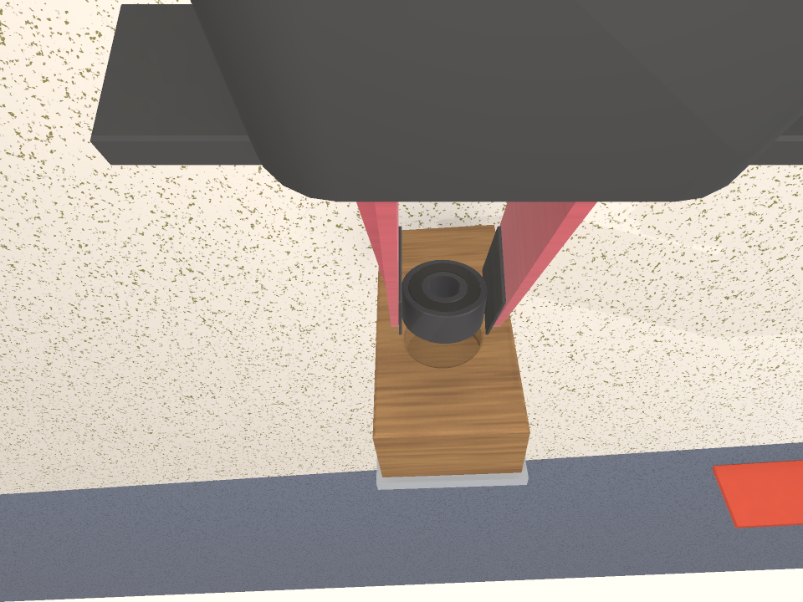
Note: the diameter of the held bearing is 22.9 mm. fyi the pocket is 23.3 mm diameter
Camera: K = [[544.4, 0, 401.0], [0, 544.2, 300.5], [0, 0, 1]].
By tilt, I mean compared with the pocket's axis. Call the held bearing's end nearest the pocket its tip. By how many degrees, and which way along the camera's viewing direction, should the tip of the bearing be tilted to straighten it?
5.5° away from the camera
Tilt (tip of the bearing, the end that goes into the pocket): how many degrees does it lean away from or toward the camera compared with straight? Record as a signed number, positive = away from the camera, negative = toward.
-5.5°
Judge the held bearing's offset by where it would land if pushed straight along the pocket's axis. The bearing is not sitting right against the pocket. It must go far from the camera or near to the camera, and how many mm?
Far from the camera, by 2.1 mm.
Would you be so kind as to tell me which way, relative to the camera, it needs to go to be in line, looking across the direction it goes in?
Away from the camera
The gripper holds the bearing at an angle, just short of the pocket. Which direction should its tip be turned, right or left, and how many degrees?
Right, 4.2 degrees
